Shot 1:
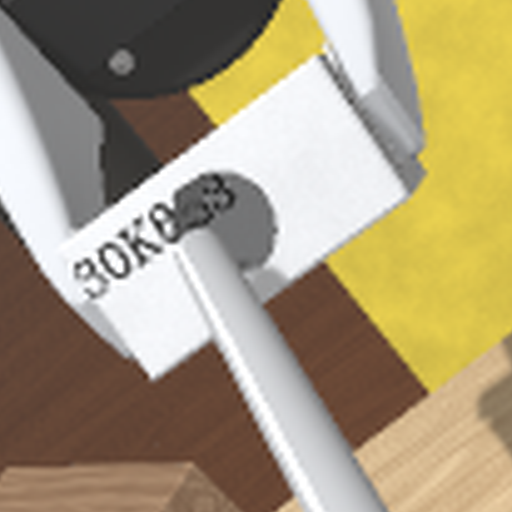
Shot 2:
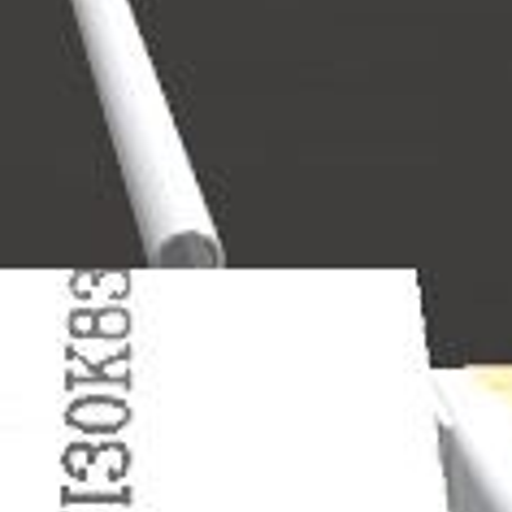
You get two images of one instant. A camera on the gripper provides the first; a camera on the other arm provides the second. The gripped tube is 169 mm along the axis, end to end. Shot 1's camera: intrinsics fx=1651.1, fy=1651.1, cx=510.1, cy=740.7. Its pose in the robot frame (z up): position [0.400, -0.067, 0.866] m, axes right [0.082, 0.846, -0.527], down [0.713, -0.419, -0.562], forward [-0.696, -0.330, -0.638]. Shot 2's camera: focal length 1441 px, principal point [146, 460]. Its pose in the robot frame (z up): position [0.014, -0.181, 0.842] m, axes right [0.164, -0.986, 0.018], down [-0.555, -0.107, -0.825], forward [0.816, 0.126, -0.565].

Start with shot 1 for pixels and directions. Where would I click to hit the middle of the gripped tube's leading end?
[201, 255]
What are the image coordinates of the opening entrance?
[224, 226]
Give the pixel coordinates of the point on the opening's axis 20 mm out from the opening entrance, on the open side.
[204, 237]
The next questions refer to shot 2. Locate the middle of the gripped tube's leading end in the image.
[188, 263]
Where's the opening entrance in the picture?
[158, 342]
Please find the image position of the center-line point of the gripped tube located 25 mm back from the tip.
[154, 165]
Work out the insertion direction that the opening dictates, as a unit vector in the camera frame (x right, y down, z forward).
[0.00, 0.83, -0.55]
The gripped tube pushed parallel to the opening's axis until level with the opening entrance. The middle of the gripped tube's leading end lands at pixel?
[189, 352]
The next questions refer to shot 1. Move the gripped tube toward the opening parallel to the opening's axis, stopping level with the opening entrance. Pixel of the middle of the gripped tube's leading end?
[213, 247]
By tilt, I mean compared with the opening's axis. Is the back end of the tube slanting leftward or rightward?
It slants rightward.
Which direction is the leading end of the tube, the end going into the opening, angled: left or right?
left
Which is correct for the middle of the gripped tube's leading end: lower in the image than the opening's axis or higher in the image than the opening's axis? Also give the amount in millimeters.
Lower, 3.3 mm
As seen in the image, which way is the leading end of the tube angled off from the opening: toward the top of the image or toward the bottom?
top
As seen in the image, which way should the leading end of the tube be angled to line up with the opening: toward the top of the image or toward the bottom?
bottom
